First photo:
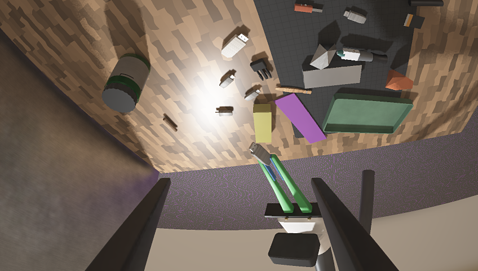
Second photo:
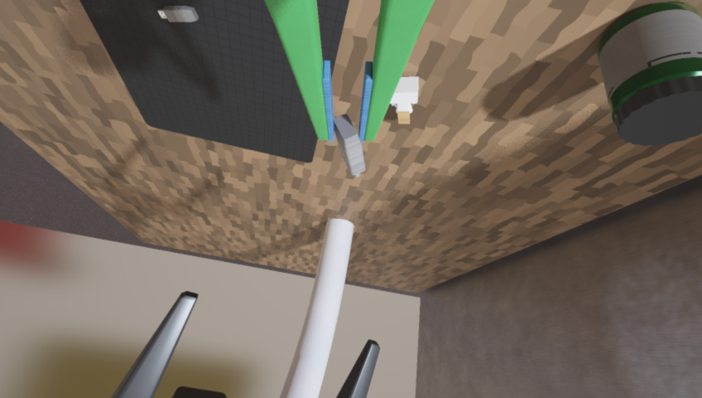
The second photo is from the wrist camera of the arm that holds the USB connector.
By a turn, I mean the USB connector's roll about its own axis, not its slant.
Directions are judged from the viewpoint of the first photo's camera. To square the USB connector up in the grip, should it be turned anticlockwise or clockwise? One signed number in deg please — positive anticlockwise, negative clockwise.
25
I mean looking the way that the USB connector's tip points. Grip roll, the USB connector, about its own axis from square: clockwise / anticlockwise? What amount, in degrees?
25° anticlockwise
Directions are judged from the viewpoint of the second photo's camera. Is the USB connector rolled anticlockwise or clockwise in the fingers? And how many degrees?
25° anticlockwise
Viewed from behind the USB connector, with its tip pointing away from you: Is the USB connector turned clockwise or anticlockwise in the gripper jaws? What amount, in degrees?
25° anticlockwise
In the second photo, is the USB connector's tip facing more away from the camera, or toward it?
Away
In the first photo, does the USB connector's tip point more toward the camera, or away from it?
Toward
